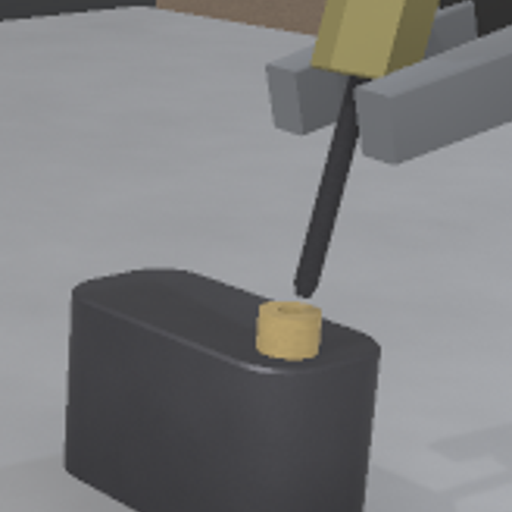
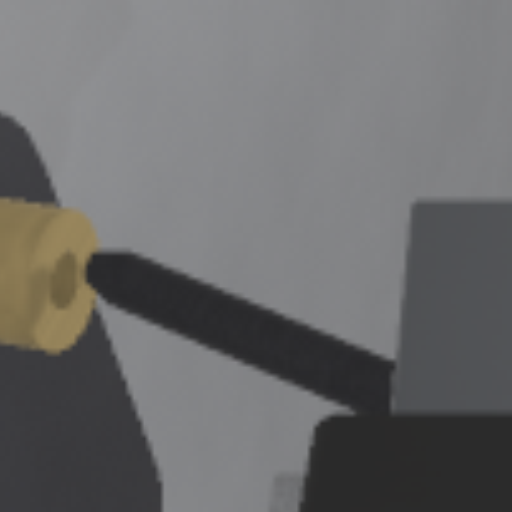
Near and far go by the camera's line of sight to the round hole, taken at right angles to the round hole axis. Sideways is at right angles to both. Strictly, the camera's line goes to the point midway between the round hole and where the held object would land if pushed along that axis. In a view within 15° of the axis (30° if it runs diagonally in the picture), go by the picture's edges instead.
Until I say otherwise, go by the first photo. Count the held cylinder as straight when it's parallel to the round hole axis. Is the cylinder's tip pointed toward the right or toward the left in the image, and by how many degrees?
Toward the left, 9°
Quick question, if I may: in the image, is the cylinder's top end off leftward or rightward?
It is off 9° rightward.
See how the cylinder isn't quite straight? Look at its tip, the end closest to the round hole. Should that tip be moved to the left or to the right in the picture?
Right
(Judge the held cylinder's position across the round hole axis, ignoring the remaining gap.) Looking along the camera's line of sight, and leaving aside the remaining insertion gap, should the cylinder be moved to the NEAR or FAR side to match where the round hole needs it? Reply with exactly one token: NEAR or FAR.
FAR
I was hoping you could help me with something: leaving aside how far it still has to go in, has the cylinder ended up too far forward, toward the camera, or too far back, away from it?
forward
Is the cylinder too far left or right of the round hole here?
right
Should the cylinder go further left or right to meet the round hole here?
left
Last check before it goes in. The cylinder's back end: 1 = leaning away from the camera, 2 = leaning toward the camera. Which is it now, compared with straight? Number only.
1
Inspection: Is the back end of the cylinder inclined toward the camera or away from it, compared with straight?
The back end is inclined 11° away from the camera.
